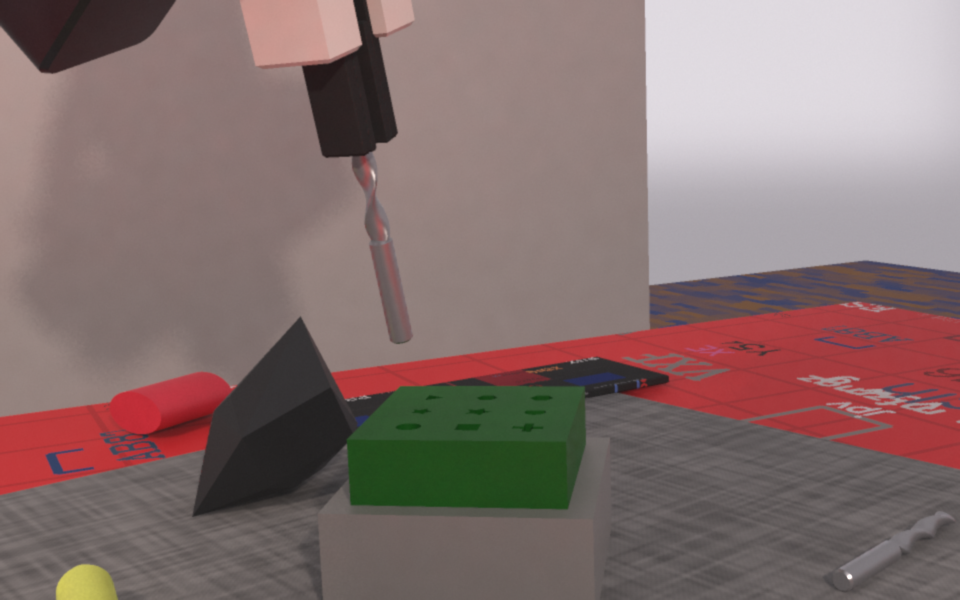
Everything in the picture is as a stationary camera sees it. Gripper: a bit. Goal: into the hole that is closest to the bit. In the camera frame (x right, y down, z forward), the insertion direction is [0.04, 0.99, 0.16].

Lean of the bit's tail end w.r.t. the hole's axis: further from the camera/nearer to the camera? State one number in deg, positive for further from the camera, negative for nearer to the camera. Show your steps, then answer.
If it were straight, the bit would be seen about 79° from end-on
It's seen about 67° from end-on
Its tail end leans 79 - 67 = 12° nearer to the camera, so its leading end points further from the camera
=> -12
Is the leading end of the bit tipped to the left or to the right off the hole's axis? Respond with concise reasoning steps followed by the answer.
Leading end at [401, 339]
30 mm back along its center line: [377, 225]
If it were straight, that would be at [395, 218]
The difference has a component of 18.8 px to the left
At about 4.19 px/mm, that's 18.8 / 4.19 = 4.5 mm
Its tail end leans asin(4.5 / 30) = 9° that way, so its leading end points to the right
=> Right
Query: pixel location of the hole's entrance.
[408, 426]
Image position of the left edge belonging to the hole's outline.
[395, 427]
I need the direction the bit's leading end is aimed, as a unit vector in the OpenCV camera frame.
[0.17, 0.91, 0.37]
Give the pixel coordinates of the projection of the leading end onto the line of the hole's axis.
[404, 339]
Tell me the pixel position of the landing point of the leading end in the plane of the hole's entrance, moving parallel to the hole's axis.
[406, 426]
